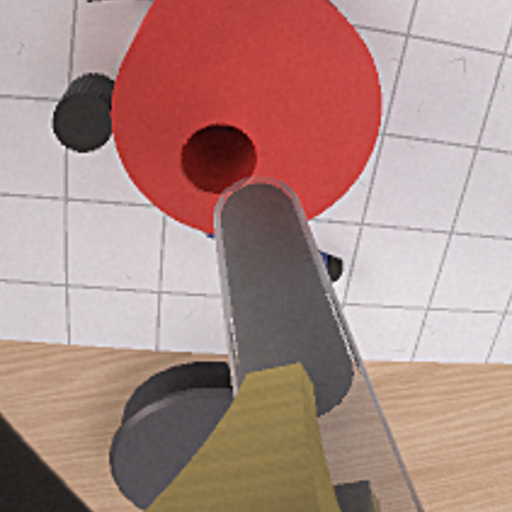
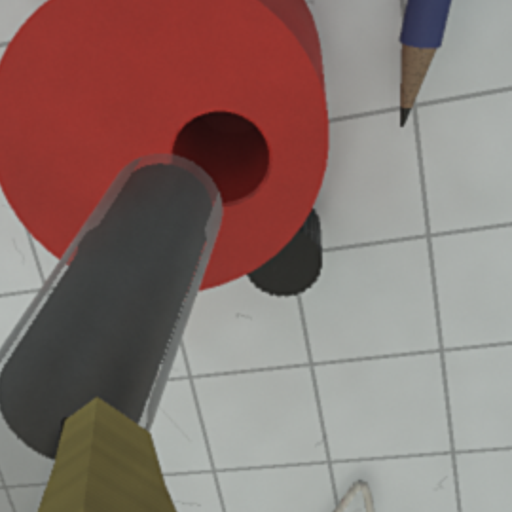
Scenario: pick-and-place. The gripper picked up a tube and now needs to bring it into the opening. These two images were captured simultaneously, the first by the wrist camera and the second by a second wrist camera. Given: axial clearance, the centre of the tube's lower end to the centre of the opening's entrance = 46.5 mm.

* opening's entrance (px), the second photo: (219, 159)
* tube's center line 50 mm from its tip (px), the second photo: (100, 337)
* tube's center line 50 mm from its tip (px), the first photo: (284, 324)
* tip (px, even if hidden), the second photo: (165, 206)

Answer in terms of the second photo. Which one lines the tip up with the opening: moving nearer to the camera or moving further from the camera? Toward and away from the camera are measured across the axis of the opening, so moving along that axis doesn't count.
further

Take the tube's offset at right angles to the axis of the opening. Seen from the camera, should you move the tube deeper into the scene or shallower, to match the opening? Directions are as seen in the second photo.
Deeper
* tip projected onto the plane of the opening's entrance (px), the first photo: (248, 147)
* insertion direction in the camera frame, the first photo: [-0.24, -0.53, 0.82]
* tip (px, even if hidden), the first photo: (257, 216)
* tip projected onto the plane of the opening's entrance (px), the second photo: (190, 130)
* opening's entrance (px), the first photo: (219, 160)
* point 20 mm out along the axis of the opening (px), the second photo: (213, 190)

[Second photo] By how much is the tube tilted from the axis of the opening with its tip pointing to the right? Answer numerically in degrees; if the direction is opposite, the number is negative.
3.8

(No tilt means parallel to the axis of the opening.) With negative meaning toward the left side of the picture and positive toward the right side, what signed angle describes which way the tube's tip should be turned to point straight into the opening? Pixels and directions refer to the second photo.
-3.8°
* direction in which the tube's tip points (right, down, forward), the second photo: [0.24, -0.43, 0.87]
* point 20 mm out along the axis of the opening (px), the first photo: (220, 188)
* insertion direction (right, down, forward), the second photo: [0.18, -0.45, 0.88]
